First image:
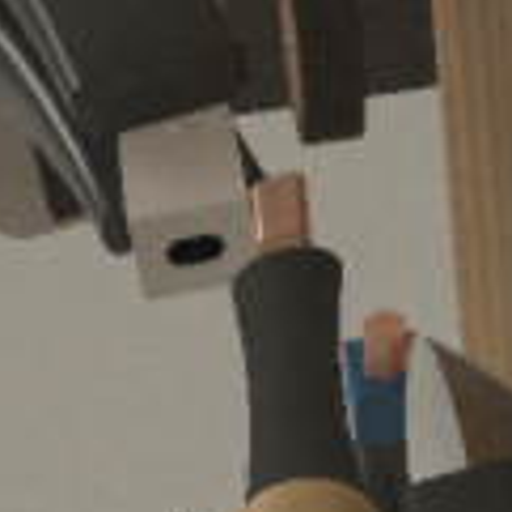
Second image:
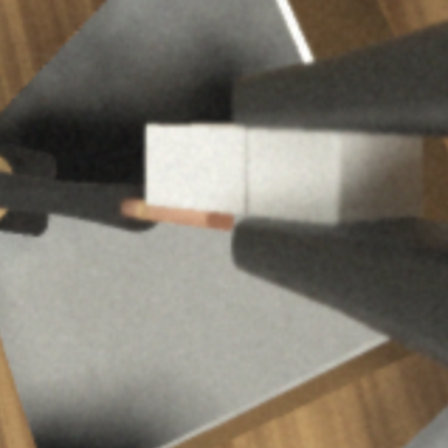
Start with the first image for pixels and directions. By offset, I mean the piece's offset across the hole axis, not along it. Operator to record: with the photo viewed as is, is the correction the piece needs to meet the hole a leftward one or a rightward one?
Leftward
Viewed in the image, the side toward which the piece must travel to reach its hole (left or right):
Left
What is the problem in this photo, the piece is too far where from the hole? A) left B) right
B
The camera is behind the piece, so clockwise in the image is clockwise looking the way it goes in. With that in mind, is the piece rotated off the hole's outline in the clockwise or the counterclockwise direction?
It's rotated off in the counterclockwise direction.
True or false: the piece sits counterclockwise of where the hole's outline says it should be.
True.
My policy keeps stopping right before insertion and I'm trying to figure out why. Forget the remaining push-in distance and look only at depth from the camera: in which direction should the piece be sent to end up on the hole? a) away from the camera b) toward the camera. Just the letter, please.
a
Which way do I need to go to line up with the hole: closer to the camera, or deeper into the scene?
Deeper into the scene.
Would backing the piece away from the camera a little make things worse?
No
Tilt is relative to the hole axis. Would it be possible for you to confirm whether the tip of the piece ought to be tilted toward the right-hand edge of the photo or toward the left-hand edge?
It ought to be tilted toward the left-hand edge.
